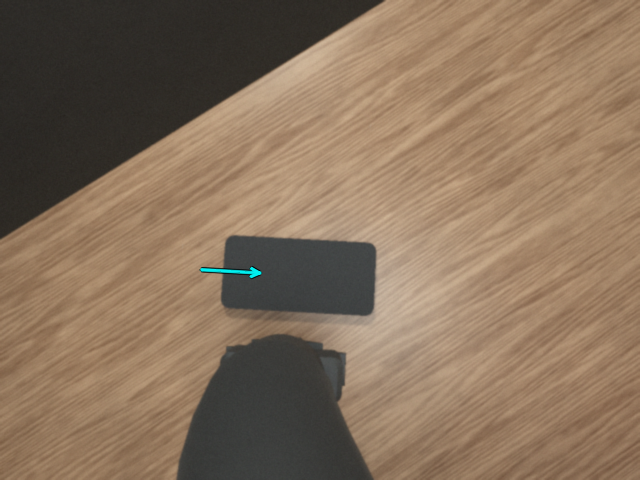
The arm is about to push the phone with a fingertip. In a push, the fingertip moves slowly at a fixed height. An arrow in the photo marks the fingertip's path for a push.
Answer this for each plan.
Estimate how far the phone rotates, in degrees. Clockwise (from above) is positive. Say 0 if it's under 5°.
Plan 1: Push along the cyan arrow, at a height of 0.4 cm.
0
